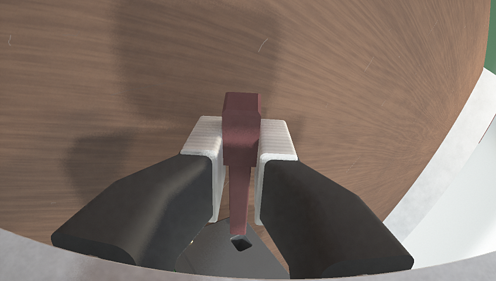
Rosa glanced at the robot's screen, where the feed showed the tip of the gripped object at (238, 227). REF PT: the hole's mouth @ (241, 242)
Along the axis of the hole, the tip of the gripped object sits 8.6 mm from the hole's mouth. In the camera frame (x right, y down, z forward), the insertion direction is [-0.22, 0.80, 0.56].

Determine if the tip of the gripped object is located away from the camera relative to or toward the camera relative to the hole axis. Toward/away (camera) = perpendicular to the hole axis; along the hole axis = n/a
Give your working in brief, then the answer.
Tip at (238, 227), hole at (241, 242)
Gap along the axis ≈ 8.6 mm
Pushed straight in, it lands at (234, 237)
Its miss has a component of 2.6 px away from the camera
Scale that way ≈ 1.54 px/mm
Offset = 2.6 / 1.54 = 1.7 mm
Answer: Away

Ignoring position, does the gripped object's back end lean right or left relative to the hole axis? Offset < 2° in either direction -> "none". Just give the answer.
Left

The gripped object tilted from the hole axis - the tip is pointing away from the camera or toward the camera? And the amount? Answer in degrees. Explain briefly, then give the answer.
If it were straight, the gripped object would be seen about 38° from end-on
It's seen about 28° from end-on
Its back end leans 38 - 28 = 10° toward the camera, so its tip points away from the camera
Answer: Away, 10°

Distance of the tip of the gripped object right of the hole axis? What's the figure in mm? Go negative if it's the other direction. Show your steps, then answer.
Tip at (238, 227), hole at (241, 242)
Gap along the axis ≈ 8.6 mm
Pushed straight in, it lands at (234, 237)
Its miss has a component of 7.8 px left
Scale that way ≈ 1.93 px/mm
Offset = 7.8 / 1.93 = 4.0 mm
Answer: -4.0

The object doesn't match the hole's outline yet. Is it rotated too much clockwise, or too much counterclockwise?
It's rotated too much clockwise.

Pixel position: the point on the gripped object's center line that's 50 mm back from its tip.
(240, 160)

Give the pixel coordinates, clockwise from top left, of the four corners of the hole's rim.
(229, 238), (243, 232), (253, 245), (239, 252)

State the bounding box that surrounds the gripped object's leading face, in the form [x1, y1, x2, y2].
[229, 220, 246, 235]

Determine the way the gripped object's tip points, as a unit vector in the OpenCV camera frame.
[-0.04, 0.73, 0.69]

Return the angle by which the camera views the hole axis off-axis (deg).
35°

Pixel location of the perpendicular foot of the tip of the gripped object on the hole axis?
(244, 233)

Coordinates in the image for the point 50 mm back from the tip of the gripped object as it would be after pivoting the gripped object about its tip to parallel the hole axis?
(264, 149)

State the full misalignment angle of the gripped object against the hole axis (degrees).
13°

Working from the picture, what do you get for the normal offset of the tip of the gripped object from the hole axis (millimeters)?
4.4 mm
